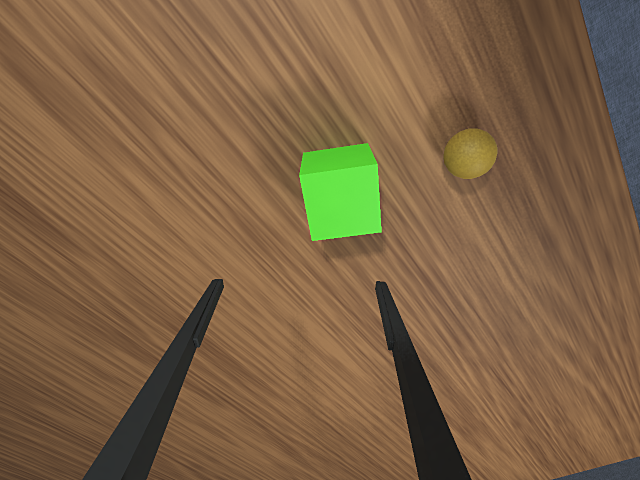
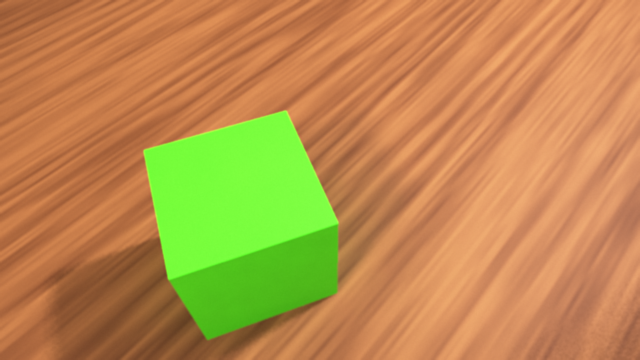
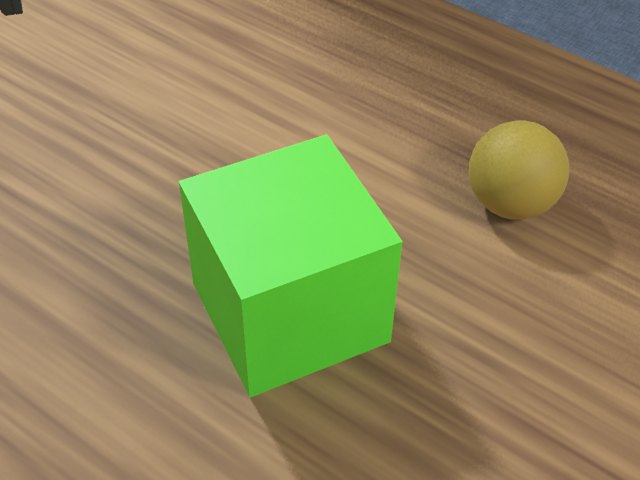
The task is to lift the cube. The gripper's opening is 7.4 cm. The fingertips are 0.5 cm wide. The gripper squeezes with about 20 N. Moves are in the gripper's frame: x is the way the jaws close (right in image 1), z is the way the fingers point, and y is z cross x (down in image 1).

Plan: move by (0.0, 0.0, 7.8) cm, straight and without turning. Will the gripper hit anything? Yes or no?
No
